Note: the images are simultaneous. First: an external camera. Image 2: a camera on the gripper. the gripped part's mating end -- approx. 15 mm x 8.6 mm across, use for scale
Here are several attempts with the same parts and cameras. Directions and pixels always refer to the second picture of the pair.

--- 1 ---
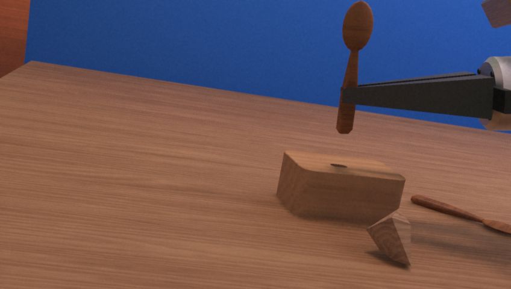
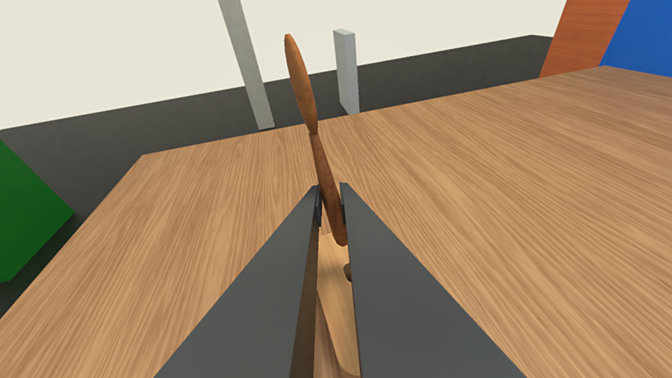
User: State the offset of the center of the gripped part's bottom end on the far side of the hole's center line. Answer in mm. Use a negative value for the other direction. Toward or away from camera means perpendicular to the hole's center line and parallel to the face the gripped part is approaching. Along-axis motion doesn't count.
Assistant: 2
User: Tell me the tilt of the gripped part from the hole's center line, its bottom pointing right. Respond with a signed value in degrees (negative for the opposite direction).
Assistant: 4.9
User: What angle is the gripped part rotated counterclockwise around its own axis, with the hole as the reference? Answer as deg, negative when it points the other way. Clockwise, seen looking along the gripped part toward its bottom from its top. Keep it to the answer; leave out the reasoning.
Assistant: 3.2
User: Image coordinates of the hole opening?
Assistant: [351, 272]
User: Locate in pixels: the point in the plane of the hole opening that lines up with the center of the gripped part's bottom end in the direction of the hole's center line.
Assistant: [346, 270]
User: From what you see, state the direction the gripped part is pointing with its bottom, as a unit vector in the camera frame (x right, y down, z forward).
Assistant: [0.21, 0.82, 0.53]

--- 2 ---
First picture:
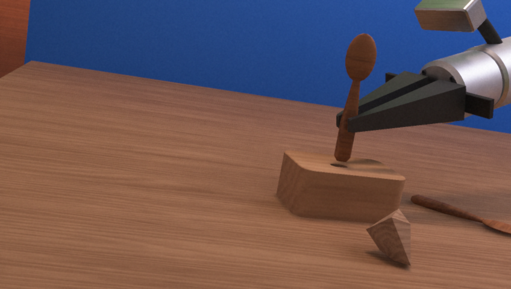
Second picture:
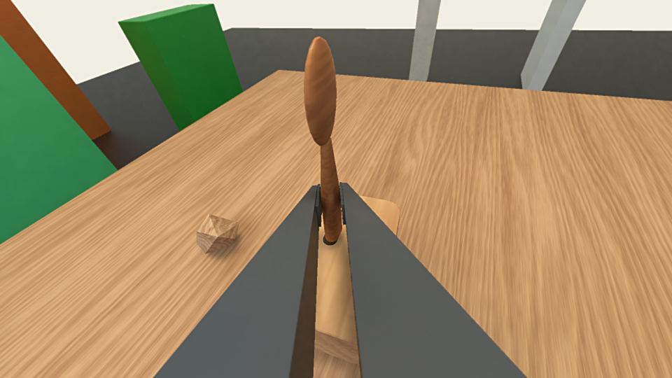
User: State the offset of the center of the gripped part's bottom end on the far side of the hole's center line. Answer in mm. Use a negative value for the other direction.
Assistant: -4
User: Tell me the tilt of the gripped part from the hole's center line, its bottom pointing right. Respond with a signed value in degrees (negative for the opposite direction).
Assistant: -1.5
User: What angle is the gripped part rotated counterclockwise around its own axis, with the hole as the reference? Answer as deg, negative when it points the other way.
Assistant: -2.8
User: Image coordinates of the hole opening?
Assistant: [331, 235]
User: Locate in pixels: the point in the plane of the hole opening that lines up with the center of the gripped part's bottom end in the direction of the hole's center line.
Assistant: [334, 239]
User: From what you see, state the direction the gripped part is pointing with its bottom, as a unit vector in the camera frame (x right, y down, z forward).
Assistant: [0.06, 0.72, 0.69]

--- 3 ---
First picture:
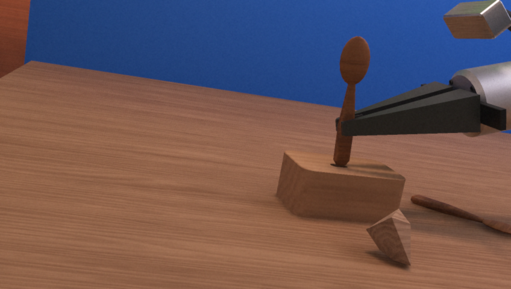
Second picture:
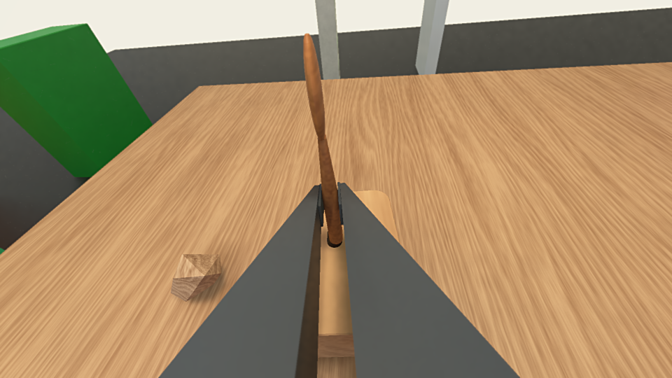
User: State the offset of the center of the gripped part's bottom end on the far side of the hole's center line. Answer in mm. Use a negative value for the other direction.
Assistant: -2
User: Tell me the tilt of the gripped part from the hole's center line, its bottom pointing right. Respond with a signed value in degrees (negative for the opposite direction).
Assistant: 0.7
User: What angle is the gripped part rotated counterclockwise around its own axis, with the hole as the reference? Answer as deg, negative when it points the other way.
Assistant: 1.7
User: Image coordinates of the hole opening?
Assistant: [334, 237]
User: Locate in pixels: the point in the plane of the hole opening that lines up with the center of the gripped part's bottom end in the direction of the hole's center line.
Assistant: [336, 239]
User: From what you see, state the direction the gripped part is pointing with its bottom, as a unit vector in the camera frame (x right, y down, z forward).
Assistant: [0.11, 0.77, 0.63]

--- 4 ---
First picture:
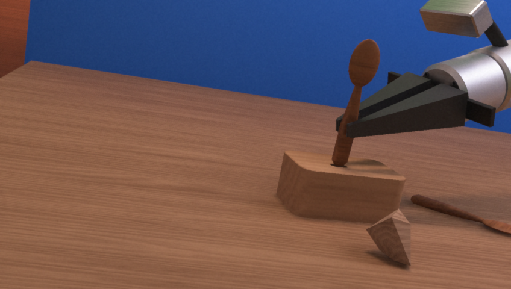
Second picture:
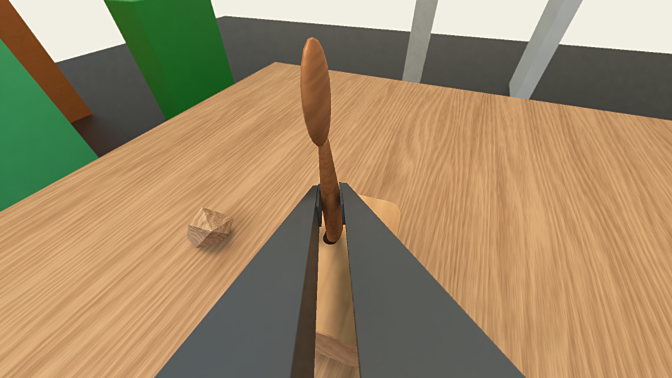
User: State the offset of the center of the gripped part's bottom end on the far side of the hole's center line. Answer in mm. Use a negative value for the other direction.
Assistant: -1
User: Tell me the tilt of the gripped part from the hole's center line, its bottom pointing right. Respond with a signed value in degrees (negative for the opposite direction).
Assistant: 3.9
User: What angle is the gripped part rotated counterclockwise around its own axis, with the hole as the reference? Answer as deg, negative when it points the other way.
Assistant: 1.6
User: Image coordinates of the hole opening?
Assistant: [332, 234]
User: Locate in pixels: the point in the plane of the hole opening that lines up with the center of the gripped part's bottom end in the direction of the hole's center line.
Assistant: [335, 236]
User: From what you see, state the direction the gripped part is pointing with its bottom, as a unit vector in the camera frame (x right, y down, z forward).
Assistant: [0.09, 0.71, 0.69]

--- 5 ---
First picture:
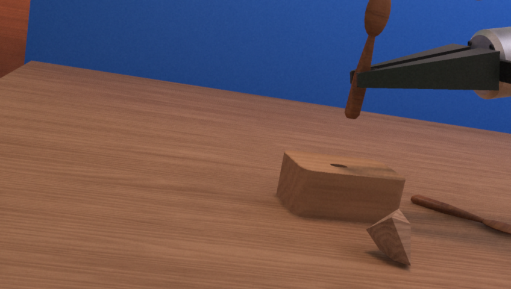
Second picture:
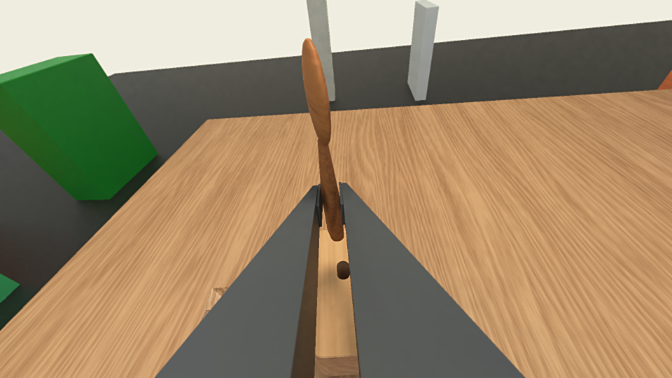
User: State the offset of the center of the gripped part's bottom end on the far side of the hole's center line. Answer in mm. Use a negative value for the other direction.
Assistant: -1
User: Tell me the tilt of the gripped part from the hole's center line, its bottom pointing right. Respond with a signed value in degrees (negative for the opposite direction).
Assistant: -0.1
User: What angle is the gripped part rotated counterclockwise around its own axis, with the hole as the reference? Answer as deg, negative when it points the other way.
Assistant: 18.0
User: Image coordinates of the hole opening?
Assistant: [343, 270]
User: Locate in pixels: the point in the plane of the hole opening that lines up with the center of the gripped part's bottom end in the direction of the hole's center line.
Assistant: [341, 271]
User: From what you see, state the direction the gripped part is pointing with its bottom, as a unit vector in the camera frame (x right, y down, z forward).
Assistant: [0.10, 0.71, 0.69]

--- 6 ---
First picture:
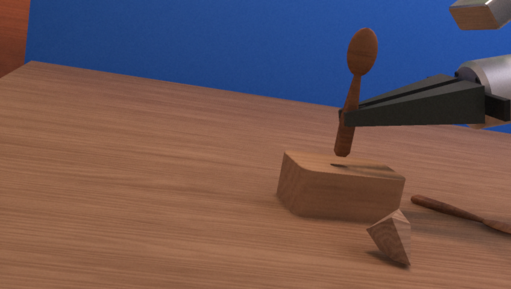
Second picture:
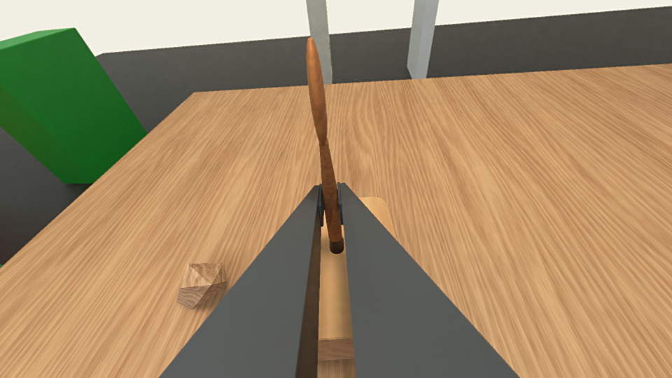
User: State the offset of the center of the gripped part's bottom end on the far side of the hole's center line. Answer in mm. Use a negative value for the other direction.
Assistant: 0
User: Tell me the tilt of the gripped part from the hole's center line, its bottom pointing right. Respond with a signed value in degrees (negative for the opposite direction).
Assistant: 0.0
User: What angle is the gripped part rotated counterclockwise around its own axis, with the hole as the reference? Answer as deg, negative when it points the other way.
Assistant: 0.0
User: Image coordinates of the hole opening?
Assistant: [336, 243]
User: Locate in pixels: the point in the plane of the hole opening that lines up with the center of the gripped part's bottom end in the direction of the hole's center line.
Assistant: [336, 243]
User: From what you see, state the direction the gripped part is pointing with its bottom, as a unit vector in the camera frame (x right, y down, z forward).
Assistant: [0.09, 0.71, 0.69]
